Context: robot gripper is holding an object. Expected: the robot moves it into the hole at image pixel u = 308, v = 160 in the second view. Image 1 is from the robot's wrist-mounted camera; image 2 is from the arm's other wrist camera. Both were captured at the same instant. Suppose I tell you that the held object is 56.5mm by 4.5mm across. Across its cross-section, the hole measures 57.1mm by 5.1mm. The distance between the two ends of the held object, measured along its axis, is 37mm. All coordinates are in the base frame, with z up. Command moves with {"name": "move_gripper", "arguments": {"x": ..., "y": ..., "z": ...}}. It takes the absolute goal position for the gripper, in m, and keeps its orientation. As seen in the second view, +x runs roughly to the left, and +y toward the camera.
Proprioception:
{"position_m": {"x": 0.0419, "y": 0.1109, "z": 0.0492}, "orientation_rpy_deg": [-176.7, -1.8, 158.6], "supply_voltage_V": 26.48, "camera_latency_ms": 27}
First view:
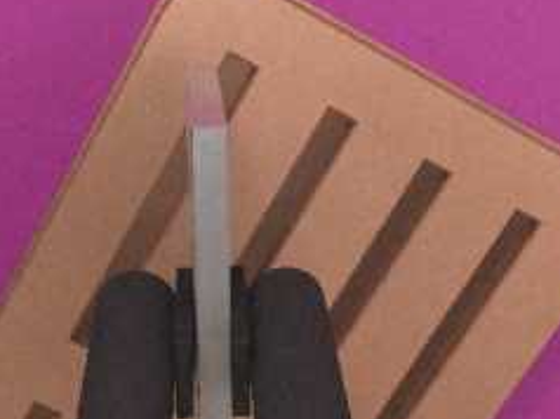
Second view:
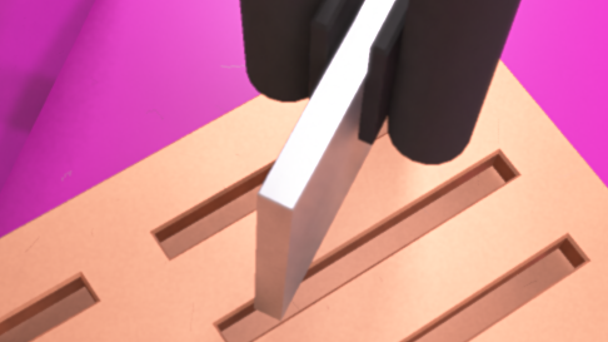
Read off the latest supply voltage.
26.48 V
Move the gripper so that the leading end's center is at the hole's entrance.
{"name": "move_gripper", "arguments": {"x": 0.0479, "y": 0.1064, "z": 0.0421}}
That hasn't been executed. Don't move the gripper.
{"name": "move_gripper", "arguments": {"x": 0.0419, "y": 0.1109, "z": 0.0492}}
